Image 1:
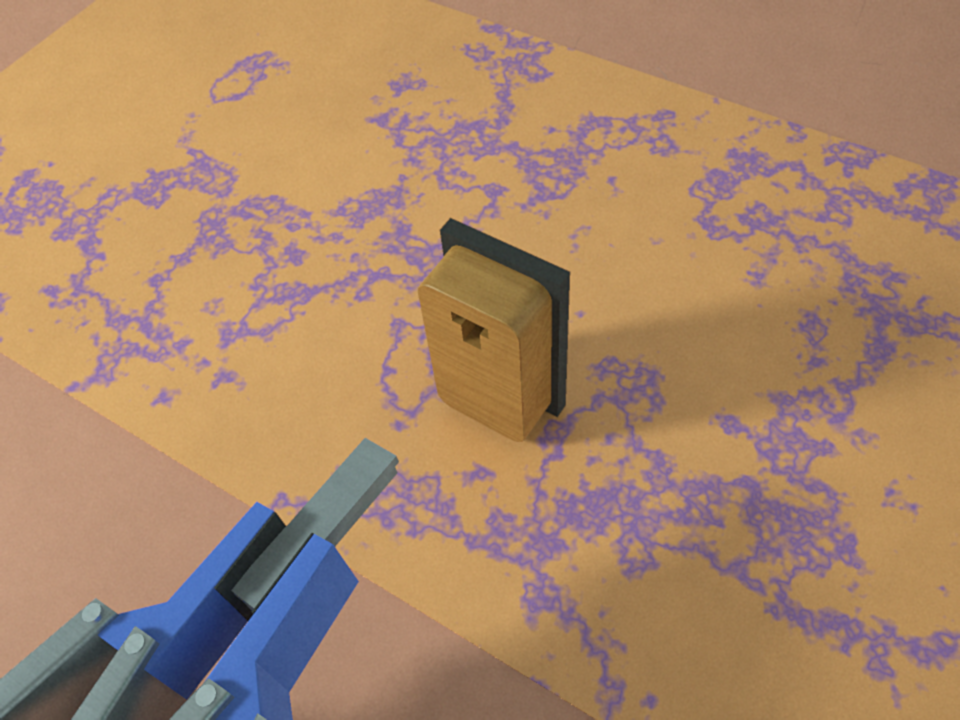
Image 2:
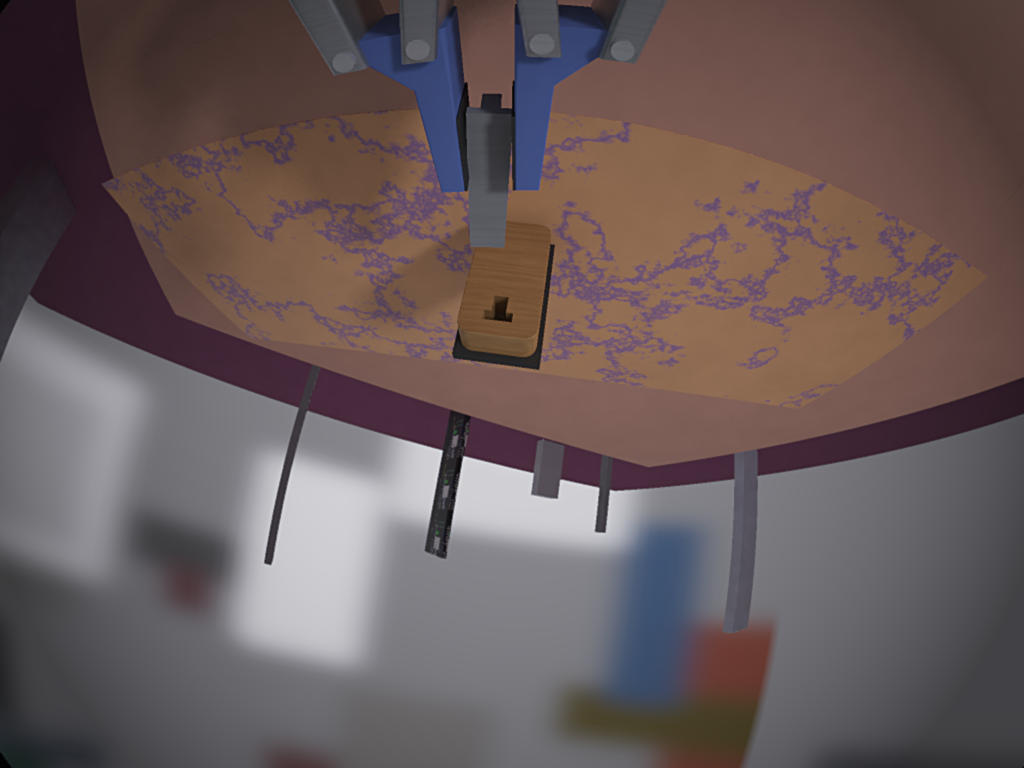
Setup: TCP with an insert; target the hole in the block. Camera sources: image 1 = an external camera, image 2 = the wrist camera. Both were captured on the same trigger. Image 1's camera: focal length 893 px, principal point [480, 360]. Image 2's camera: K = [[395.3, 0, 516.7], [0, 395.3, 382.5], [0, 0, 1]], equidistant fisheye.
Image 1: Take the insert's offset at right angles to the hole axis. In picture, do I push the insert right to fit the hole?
No
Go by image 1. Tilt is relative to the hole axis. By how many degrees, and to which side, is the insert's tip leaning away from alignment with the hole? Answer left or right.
2.8 degrees, right
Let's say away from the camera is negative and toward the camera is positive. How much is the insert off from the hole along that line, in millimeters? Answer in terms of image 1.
+1 mm
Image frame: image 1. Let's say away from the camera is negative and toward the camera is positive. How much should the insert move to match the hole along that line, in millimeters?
-1 mm
